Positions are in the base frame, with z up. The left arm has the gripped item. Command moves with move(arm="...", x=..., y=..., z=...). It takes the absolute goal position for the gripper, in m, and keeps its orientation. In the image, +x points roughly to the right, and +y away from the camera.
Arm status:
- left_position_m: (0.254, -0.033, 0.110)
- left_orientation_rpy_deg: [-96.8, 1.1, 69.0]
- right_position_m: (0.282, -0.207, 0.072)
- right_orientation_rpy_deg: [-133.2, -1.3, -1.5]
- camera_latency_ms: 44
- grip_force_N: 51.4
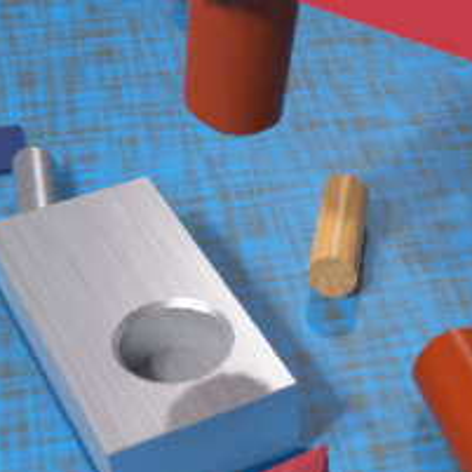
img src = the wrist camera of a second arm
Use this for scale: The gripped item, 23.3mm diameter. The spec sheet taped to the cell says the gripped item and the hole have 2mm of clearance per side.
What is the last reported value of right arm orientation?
[-133.2, -1.3, -1.5]
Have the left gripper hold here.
move(arm="left", x=0.254, y=-0.033, z=0.110)
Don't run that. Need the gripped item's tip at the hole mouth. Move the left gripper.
move(arm="left", x=0.238, y=-0.067, z=0.069)
